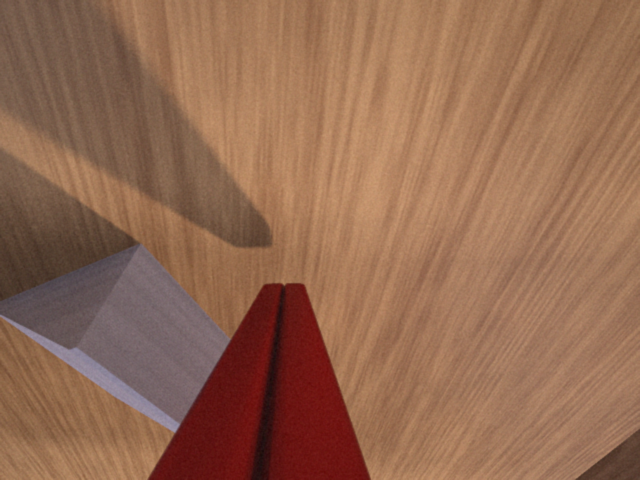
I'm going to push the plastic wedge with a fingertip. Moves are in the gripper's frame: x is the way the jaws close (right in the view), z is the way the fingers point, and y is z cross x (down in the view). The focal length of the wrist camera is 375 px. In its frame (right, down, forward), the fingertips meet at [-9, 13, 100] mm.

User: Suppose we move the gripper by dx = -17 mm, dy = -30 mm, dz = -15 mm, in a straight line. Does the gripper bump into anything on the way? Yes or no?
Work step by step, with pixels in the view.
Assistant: Path of the gripper's tip: [285, 289] to [176, 232]
Height above the table: 9 mm to 24 mm
Nothing is in the way.
Answer: No

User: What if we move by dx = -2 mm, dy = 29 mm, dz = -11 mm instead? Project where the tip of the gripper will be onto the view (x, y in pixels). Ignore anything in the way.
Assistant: [283, 390]
